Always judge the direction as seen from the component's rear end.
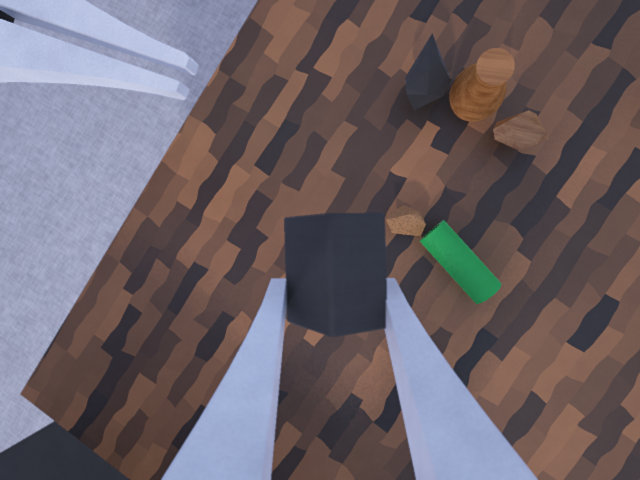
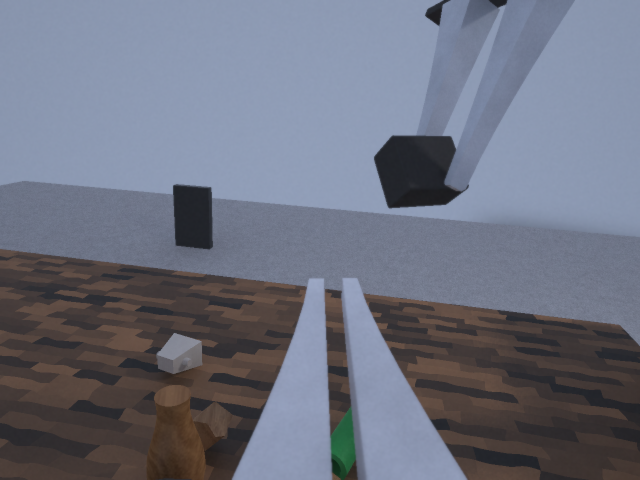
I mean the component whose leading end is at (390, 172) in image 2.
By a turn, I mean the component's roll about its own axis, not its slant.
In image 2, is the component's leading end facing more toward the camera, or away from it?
Toward
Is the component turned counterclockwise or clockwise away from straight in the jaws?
Clockwise
